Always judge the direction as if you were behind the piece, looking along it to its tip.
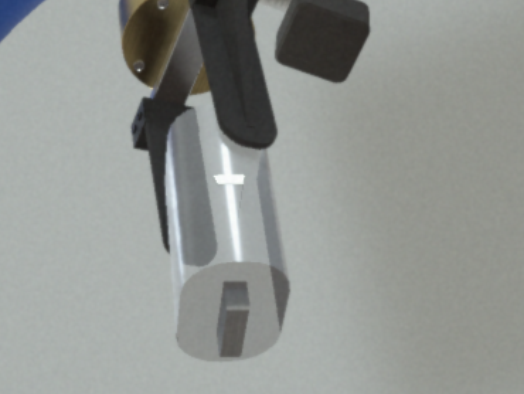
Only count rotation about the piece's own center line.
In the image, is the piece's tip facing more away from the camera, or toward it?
Toward

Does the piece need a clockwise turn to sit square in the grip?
No
